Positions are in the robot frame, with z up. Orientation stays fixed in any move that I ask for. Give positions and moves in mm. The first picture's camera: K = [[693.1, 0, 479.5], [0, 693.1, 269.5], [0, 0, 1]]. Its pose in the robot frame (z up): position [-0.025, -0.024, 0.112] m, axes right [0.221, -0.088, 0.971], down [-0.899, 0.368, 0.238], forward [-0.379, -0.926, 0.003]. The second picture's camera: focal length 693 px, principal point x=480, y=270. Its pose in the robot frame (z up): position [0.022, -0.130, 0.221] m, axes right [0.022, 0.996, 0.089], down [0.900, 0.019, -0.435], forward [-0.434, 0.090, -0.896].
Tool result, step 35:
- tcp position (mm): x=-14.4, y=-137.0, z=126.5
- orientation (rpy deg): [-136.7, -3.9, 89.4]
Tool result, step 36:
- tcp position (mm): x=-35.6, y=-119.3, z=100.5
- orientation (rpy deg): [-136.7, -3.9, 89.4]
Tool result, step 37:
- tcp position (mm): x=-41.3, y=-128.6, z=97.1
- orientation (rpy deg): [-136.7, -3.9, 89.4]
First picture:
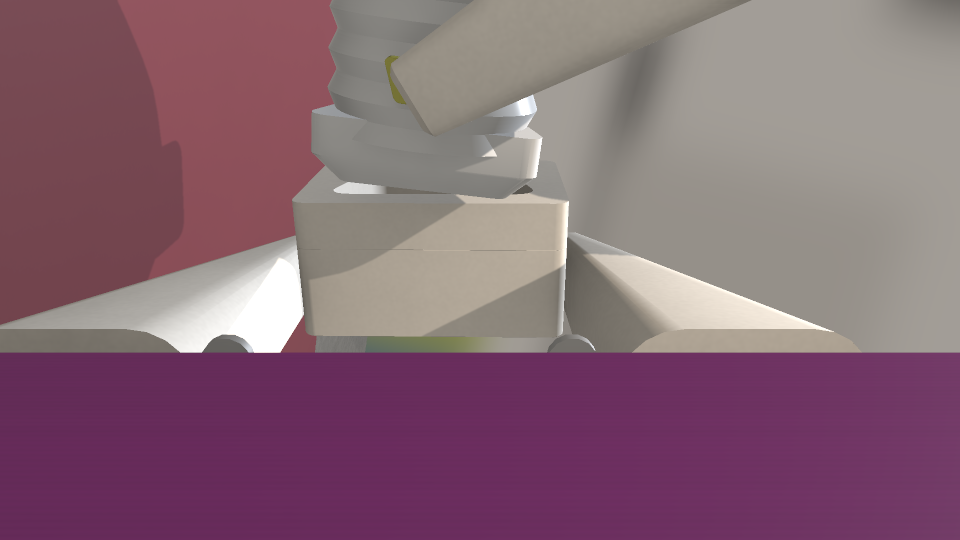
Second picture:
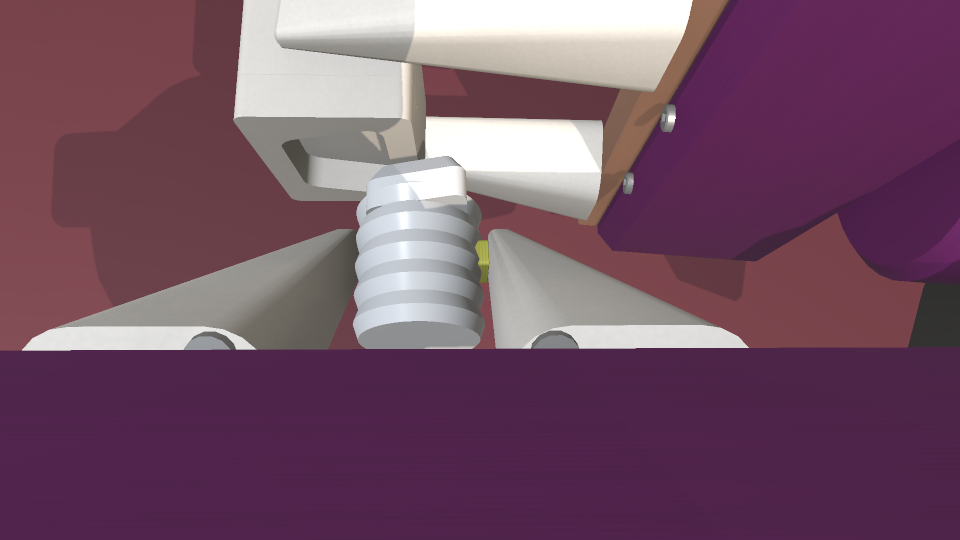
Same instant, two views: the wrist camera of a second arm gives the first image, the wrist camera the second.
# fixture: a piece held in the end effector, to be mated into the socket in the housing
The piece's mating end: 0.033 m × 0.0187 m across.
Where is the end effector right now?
x=-41.3, y=-128.6, z=97.1
